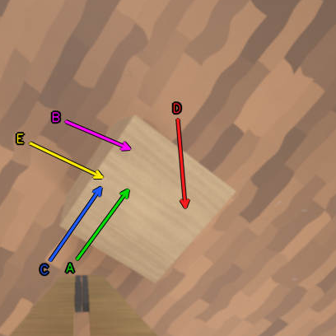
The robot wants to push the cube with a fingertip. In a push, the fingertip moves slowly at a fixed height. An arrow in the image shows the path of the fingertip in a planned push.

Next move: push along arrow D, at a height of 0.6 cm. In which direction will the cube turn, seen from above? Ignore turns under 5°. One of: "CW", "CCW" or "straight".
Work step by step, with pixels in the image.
The push goes from (177, 119) to (185, 206).
In the image, it goes mostly down.
The center of mass is at (132, 194). Projected to the push's height, it's at (125, 186).
The push's line passes right of the center of mass.
Pushing down, right of the center of mass, turns it clockwise.
Answer: CW
